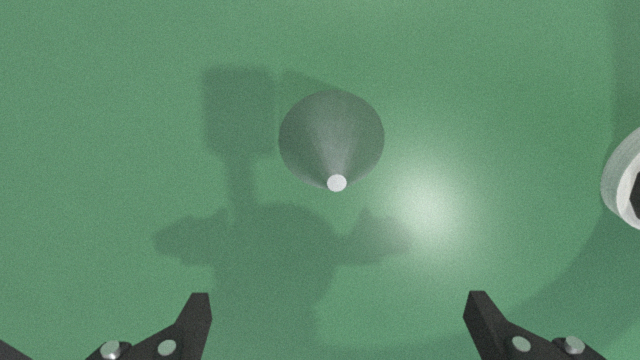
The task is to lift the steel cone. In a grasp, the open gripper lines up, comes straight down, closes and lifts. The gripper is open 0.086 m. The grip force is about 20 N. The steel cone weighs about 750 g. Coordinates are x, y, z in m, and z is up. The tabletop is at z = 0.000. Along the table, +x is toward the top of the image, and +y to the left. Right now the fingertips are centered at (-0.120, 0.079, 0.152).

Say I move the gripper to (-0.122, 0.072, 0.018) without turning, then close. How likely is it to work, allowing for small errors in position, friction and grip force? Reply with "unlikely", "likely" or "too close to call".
too close to call

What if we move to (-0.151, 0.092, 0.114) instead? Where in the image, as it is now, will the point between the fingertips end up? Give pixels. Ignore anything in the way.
(304, 292)

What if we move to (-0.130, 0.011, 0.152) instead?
(532, 323)

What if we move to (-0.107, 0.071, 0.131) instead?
(358, 237)
